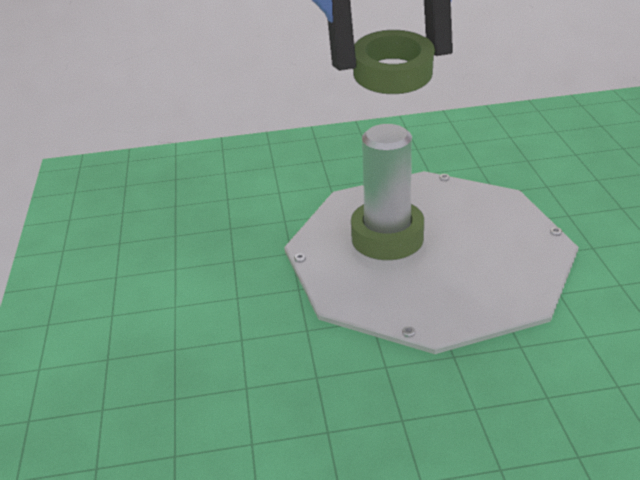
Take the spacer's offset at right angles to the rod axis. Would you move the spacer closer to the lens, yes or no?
Yes
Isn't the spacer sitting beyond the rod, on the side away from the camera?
Yes
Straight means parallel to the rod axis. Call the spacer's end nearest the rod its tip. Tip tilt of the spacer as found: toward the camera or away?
As found, the tip is tilted 7° away from the camera.
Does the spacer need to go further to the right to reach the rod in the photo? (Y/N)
N
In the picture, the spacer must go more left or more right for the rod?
More left
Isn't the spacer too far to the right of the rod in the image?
Yes
